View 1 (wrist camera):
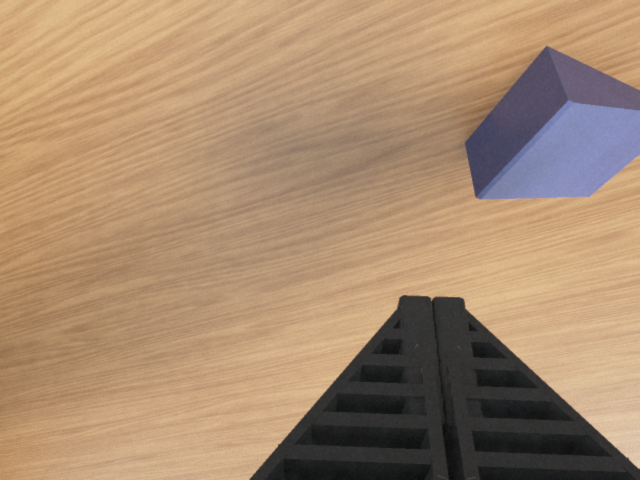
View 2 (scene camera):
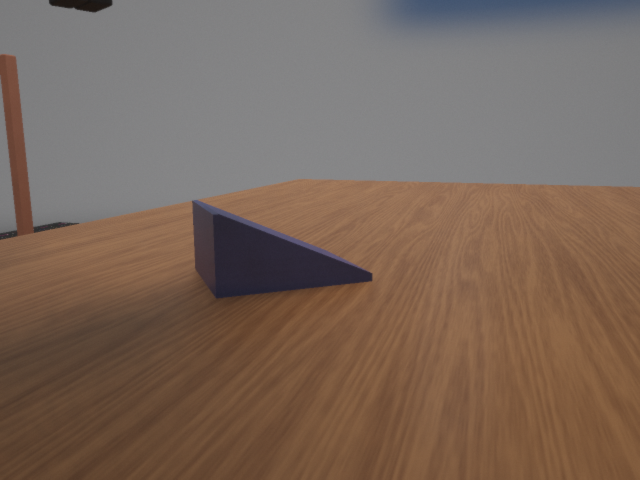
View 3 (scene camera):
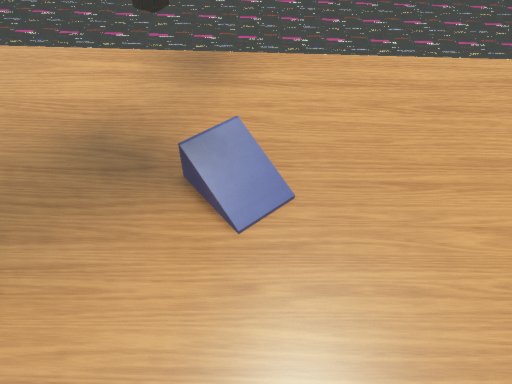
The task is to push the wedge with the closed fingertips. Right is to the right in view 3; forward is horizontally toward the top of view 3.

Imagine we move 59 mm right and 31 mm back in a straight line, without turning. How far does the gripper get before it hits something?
All the way
